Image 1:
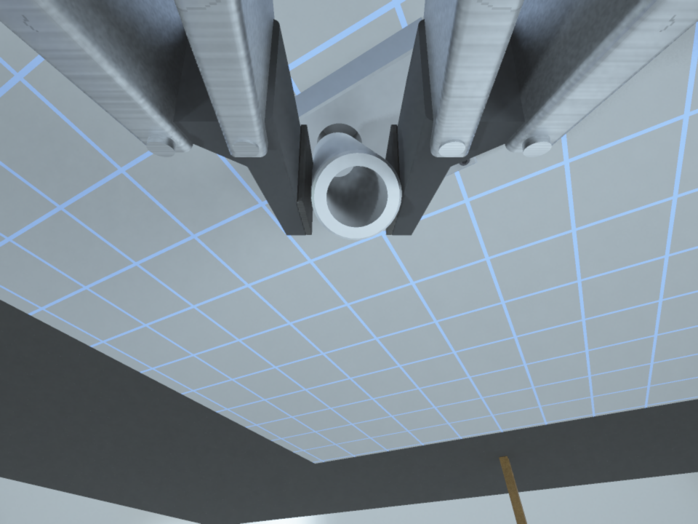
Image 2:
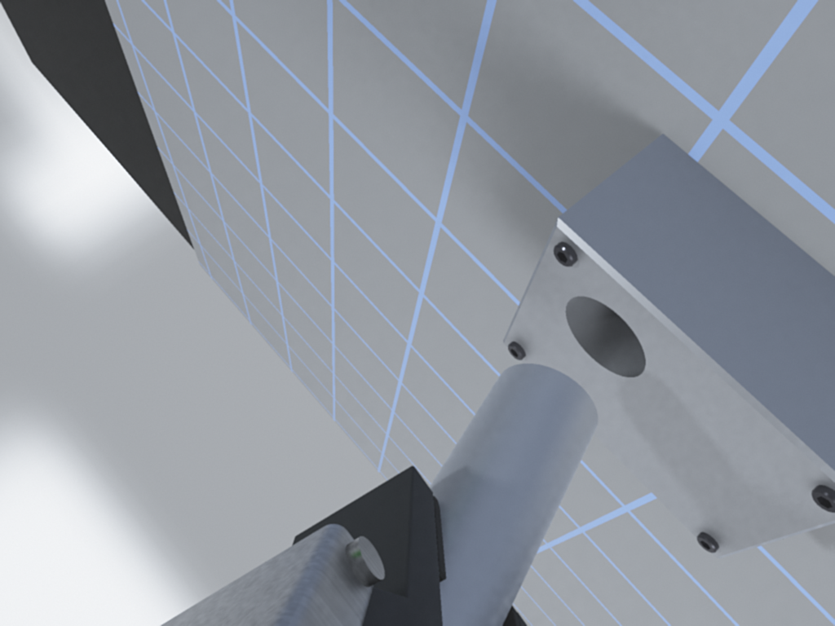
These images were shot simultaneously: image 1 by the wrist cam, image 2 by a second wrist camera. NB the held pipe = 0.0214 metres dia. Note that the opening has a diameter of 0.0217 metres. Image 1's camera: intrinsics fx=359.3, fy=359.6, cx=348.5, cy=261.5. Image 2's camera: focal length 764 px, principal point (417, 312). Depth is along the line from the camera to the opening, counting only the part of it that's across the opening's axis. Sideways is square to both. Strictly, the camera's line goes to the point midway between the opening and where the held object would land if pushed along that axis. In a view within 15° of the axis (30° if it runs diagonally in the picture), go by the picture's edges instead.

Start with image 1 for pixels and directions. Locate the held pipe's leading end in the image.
(338, 159)
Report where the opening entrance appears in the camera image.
(339, 145)
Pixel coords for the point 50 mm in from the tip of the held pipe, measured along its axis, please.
(348, 180)
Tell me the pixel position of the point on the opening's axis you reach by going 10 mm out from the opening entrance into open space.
(339, 156)
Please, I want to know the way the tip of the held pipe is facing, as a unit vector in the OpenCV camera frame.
[-0.09, -0.38, 0.92]
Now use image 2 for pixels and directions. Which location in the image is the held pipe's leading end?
(545, 404)
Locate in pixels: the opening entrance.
(604, 337)
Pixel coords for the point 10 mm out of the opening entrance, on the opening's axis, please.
(572, 365)
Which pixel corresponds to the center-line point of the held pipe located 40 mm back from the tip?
(454, 569)
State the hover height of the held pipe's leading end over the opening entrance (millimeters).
22.5 mm
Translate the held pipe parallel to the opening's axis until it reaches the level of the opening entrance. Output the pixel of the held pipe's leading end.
(619, 337)
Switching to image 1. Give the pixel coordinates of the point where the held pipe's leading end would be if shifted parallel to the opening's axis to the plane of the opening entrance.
(339, 134)
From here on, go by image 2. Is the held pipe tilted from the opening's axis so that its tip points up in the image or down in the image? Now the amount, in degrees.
Up, 13.9°
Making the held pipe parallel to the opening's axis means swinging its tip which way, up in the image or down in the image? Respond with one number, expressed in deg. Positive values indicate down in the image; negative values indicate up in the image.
13.9
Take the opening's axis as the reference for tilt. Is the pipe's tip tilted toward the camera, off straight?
No.
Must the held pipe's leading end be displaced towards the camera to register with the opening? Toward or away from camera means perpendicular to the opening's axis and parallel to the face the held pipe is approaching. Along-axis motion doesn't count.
No
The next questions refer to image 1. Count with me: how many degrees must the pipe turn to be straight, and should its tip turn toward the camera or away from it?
22.7 degrees, toward the camera.
